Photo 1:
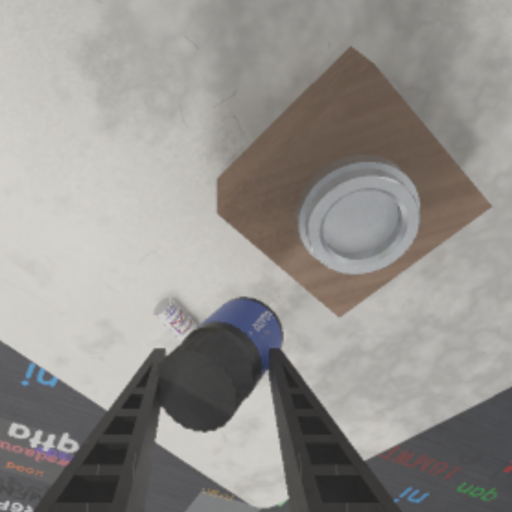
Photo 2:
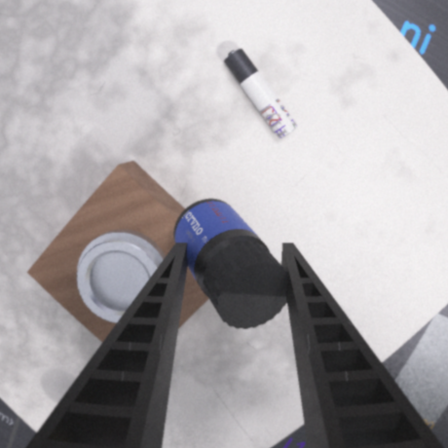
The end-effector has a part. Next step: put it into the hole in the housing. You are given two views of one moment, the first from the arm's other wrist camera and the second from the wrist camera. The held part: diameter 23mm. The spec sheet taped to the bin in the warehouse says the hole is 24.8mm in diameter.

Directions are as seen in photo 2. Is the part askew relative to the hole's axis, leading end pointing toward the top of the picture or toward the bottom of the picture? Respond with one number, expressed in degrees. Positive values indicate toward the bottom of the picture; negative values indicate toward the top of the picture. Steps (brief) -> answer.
Leading end at [204, 226]
30 mm back along its center line: [238, 273]
If it were straight, that would be at [197, 248]
The difference has a component of 28.2 px toward the bottom of the picture
At about 3.4 px/mm, that's 28.2 / 3.4 = 8.3 mm
Its tail end leans asin(8.3 / 30) = 16° that way, so its leading end points toward the top of the picture
Final answer: -16

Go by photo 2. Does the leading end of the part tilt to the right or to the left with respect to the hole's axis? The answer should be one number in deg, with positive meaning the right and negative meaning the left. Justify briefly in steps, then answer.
Leading end at [204, 226]
30 mm back along its center line: [238, 273]
If it were straight, that would be at [197, 248]
The difference has a component of 39.8 px to the right
At about 3.55 px/mm, that's 39.8 / 3.55 = 11.2 mm
Its tail end leans asin(11.2 / 30) = 22° that way, so its leading end points to the left
Final answer: -22

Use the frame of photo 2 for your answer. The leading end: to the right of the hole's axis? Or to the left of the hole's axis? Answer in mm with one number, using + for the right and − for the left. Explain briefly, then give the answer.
Leading end at [204, 226], hole at [118, 283]
Gap along the axis ≈ 17.2 mm
Pushed straight in, it lands at [207, 218]
Its miss has a component of 91.8 px to the right
Scale that way ≈ 2.56 px/mm
Offset = 91.8 / 2.56 = 35.9 mm
Final answer: 35.9

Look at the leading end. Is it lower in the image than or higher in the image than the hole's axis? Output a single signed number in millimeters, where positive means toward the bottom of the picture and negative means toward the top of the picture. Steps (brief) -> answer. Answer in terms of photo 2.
Leading end at [204, 226], hole at [118, 283]
Gap along the axis ≈ 17.2 mm
Pushed straight in, it lands at [207, 218]
Its miss has a component of 67.4 px toward the top of the picture
Scale that way ≈ 2.51 px/mm
Offset = 67.4 / 2.51 = 26.9 mm
Final answer: -26.9
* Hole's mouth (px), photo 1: [363, 228]
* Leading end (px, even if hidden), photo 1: [249, 329]
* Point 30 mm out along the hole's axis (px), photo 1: [391, 282]
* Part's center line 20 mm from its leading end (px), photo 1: [227, 354]
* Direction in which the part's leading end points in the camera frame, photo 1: [0.37, -0.26, 0.89]
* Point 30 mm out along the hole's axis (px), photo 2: [97, 310]
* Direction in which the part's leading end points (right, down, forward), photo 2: [-0.37, -0.35, 0.86]
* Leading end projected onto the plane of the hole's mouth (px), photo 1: [247, 297]
